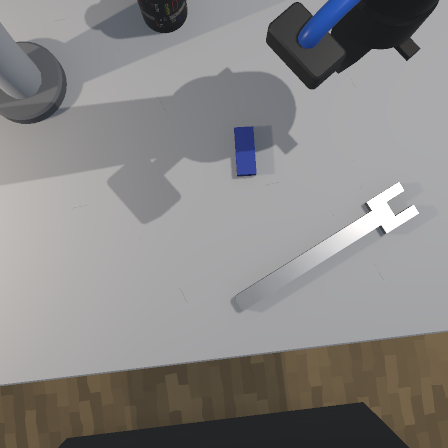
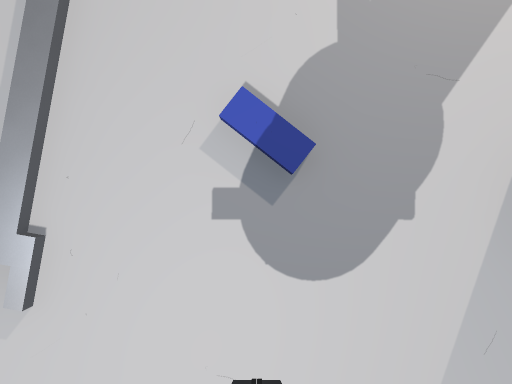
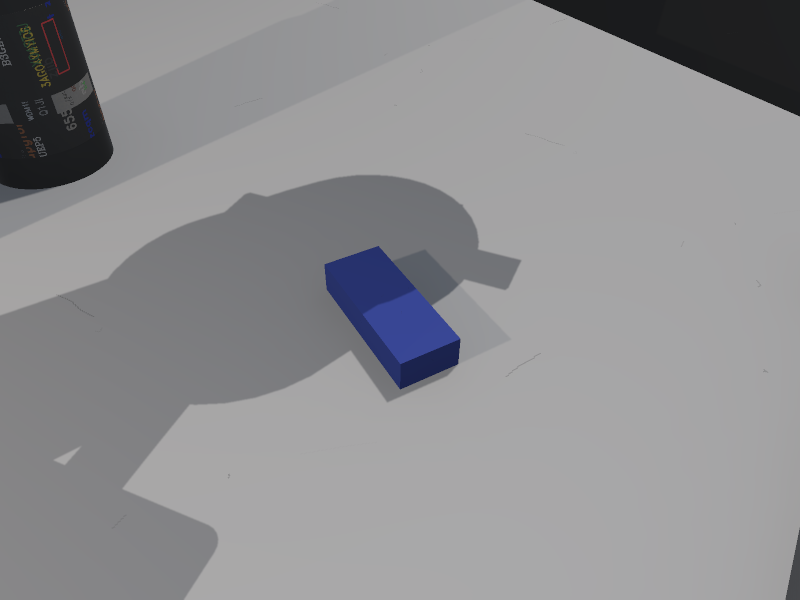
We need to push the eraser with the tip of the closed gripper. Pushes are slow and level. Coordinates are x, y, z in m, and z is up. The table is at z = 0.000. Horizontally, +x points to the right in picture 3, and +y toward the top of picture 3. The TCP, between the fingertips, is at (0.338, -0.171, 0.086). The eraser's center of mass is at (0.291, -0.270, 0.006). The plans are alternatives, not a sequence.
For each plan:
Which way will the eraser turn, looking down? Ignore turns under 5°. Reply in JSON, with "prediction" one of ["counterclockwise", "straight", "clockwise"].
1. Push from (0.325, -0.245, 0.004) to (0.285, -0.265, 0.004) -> {"prediction": "counterclockwise"}
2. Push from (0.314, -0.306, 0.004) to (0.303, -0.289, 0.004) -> {"prediction": "straight"}
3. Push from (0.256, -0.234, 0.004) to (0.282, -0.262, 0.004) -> {"prediction": "straight"}
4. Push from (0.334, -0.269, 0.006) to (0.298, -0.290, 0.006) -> {"prediction": "clockwise"}
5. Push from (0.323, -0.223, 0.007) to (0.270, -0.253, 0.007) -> {"prediction": "counterclockwise"}
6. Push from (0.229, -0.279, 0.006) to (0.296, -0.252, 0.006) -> {"prediction": "clockwise"}
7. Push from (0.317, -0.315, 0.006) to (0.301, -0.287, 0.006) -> {"prediction": "straight"}
